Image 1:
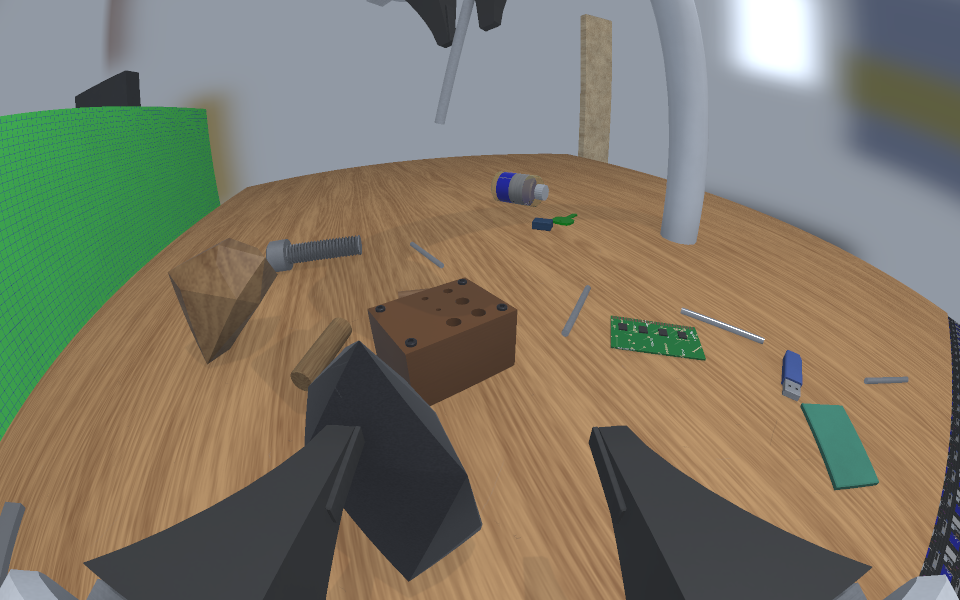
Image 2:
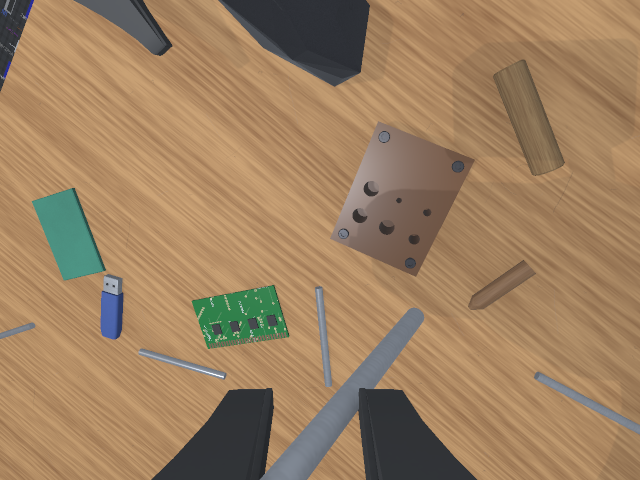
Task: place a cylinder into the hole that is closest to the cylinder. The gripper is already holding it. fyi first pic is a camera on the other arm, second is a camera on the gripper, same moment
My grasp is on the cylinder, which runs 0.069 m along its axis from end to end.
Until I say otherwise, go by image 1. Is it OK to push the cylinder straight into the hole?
Not yet. Tilt the cylinder's rear end 13° left and 11° away from the camera, pivoting on its tip. Then guide it straight in.
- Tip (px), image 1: (439, 123)
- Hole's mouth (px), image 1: (447, 290)
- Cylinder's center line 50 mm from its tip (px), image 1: (463, 21)
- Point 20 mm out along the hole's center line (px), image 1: (445, 257)
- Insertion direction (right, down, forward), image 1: [0.01, 0.87, 0.49]
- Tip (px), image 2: (415, 316)
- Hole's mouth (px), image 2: (414, 239)
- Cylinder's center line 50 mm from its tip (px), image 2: (321, 433)
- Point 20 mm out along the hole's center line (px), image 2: (414, 249)
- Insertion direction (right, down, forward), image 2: [0.23, -0.24, 0.94]
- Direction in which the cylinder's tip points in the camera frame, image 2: [0.51, -0.21, 0.84]
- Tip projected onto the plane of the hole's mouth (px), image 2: (414, 238)
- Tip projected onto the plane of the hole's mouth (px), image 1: (447, 291)
